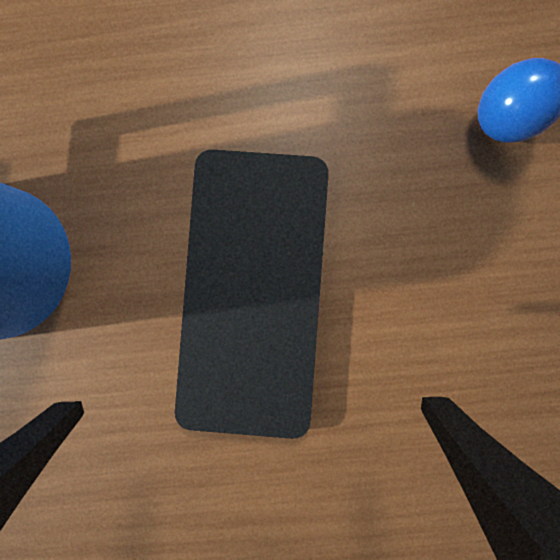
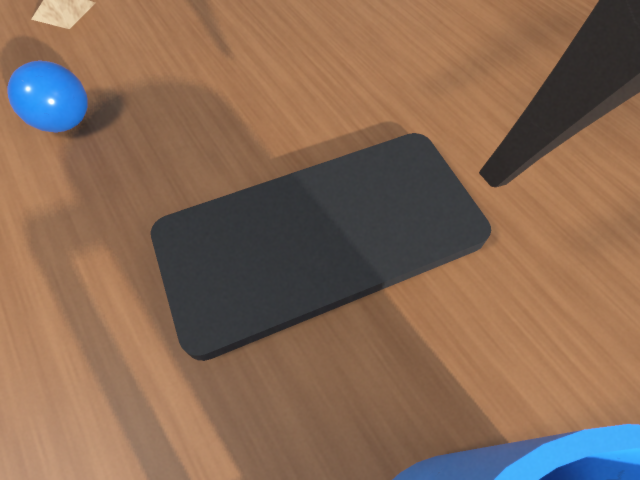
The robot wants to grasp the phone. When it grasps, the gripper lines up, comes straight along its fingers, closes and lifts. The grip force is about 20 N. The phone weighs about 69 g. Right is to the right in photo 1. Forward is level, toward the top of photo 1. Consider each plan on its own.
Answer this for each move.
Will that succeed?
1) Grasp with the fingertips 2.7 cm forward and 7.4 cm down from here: Yes.
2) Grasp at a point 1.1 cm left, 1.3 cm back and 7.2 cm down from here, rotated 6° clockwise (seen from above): Yes.
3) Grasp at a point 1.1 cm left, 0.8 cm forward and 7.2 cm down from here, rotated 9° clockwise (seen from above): Yes.
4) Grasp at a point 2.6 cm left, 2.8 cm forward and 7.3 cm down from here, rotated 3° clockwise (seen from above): No.
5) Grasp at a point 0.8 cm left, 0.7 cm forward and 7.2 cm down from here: Yes.
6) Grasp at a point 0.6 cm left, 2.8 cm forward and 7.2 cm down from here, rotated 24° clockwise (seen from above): Yes.
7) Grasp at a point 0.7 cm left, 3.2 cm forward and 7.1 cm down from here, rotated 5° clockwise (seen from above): Yes.
